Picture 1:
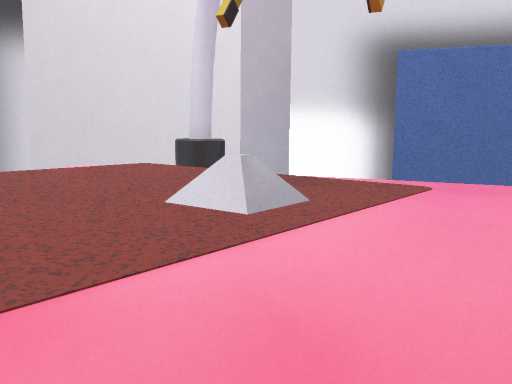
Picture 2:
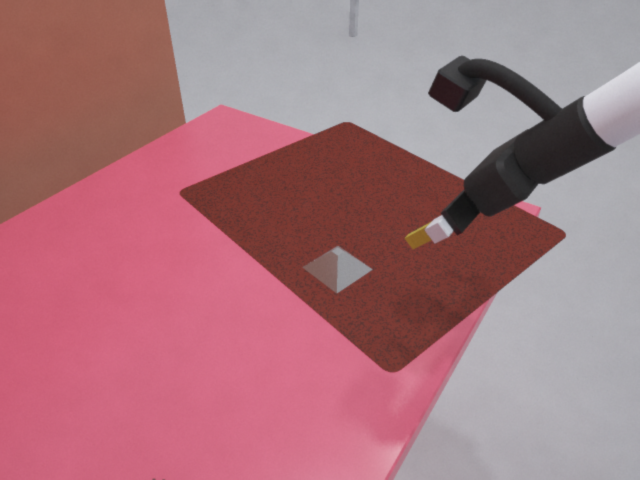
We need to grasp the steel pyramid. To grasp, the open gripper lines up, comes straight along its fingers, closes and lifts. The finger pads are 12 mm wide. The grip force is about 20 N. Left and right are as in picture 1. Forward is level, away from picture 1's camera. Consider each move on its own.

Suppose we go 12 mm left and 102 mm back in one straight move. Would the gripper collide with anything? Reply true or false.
false

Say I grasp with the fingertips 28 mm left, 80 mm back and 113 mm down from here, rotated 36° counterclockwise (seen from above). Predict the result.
It slips out of the fingers as they lift.

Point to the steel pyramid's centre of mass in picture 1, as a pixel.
(238, 187)

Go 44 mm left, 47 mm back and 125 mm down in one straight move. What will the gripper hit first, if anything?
The table

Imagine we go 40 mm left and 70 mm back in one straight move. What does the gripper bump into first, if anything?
Nothing
